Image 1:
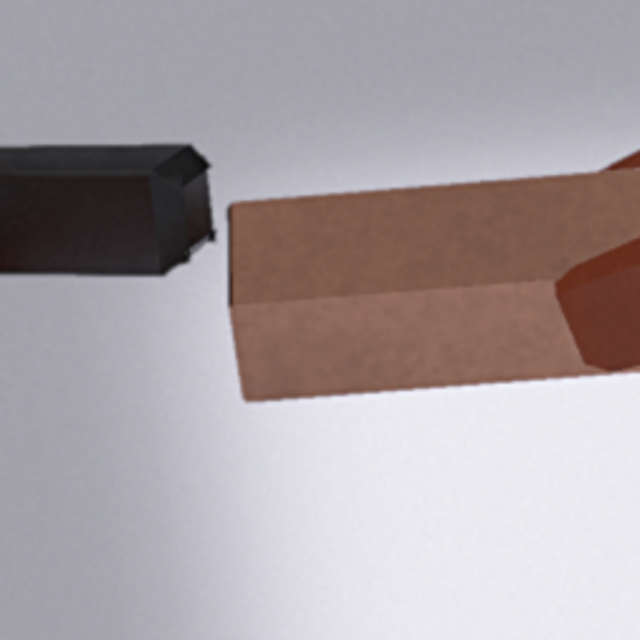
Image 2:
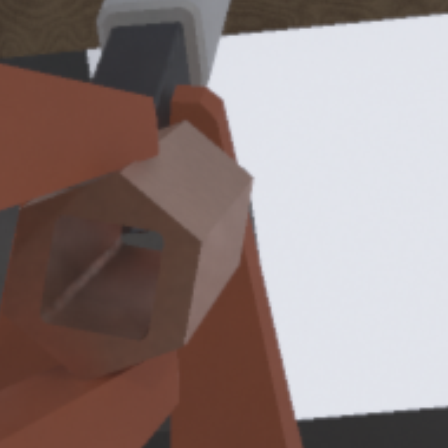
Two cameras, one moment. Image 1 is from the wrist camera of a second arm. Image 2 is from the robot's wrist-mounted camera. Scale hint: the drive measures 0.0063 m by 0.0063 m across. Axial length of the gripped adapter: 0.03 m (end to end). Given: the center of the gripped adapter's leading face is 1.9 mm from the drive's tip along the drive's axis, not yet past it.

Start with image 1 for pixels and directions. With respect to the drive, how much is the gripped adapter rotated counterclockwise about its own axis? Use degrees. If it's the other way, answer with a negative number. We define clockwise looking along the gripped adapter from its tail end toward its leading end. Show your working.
Across its leading end, its midline runs from (232, 201) to (248, 398)
Matched to the drive, that would run from (230, 205) to (250, 392)
So it's rolled about 15° clockwise
Answer: -15
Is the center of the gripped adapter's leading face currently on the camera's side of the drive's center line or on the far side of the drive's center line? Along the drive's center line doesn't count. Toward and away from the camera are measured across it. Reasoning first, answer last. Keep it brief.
Image 1: leading end at (240, 299), drive at (198, 209)
Image 2: leading end at (171, 206), drive at (102, 204)
Let g be the gap along the axis, d the offset away from image 1's camera, and s the offset downward in image 1
s ≈ 5.2 mm
In image 1 it looks 2.4 mm out along the axis: 0.92 g + 0.4 d - 0.01 s = 2.4
In image 2 it looks -1.4 mm out along the axis: 0.44 g - 0.89 d - 0.11 s = -1.4
Solving: g = 1.9 mm, d = 1.9 mm
Answer: far side
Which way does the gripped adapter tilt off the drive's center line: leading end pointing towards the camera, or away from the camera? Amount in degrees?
16 deg towards
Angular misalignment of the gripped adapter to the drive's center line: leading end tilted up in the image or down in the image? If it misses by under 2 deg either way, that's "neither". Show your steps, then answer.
Leading end at (240, 299)
10 mm back along its center line: (412, 285)
If it were straight, that would be at (404, 301)
The difference has a component of 15.2 px up in the image
At about 17.77 px/mm, that's 15.2 / 17.77 = 0.9 mm
Its tail end leans asin(0.9 / 10) = 5° that way, so its leading end points down in the image
Answer: down
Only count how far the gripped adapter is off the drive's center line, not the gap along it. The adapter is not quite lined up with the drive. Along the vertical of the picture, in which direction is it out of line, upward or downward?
Downward
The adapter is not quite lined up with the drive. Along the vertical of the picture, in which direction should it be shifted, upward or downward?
Upward
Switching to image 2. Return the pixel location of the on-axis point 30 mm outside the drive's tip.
(34, 408)
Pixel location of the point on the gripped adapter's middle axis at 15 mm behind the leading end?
(140, 238)
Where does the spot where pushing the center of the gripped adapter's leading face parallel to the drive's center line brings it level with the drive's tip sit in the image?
(174, 196)
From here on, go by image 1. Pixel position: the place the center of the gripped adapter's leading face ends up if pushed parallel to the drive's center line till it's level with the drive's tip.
(210, 299)
